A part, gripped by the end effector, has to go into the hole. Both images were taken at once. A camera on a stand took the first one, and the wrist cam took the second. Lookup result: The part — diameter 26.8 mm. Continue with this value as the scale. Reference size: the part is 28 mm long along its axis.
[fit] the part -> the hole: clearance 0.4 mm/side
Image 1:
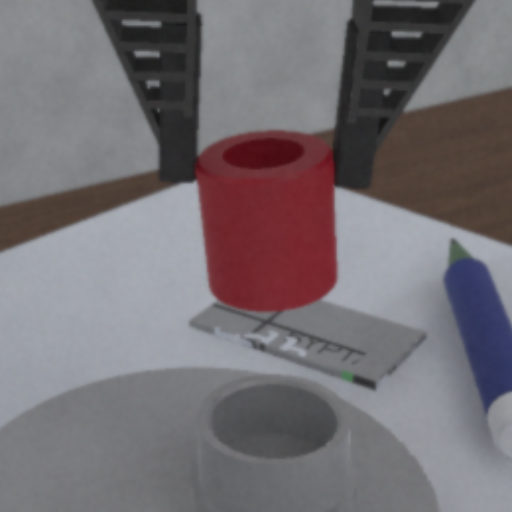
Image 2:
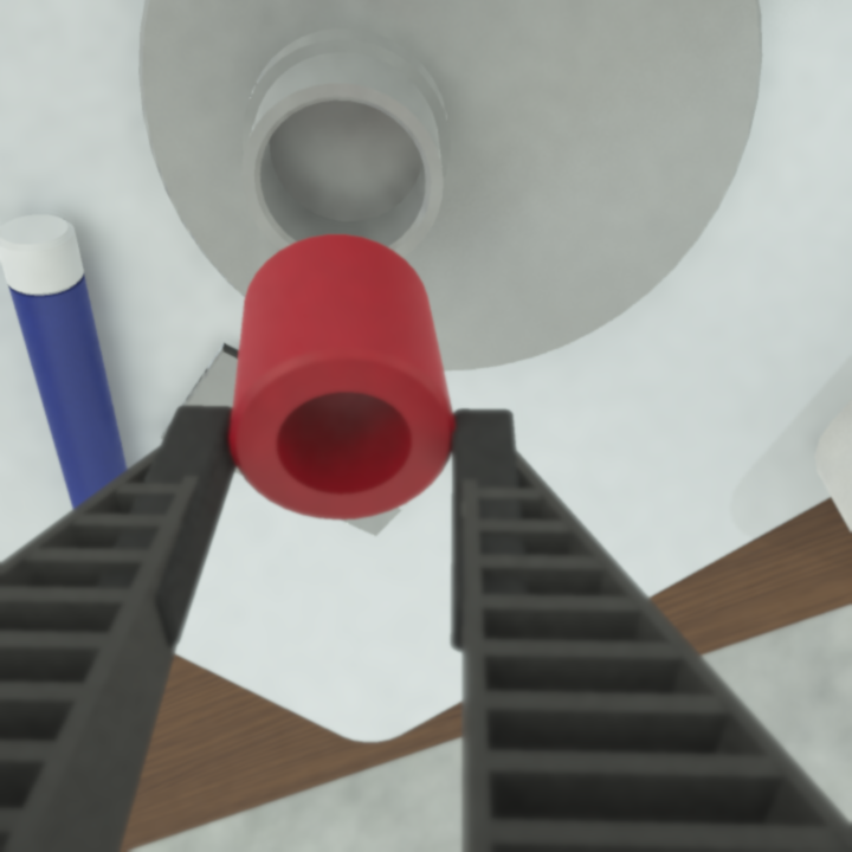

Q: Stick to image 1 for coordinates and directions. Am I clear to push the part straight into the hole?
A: Not yet. Swing the part's rear end 4 degrees to the right, pivoting on its leading end. Move the part 1 mm to the right and 7 mm toward the viewer. Then push it straight in.
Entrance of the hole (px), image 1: (273, 416)
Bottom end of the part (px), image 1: (272, 279)
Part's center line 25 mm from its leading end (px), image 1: (264, 166)
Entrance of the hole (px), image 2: (343, 185)
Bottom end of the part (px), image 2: (337, 319)
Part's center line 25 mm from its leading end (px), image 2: (343, 430)
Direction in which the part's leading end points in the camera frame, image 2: [-0.11, -0.63, 0.77]
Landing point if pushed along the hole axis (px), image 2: (346, 223)
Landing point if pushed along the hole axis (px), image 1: (271, 398)
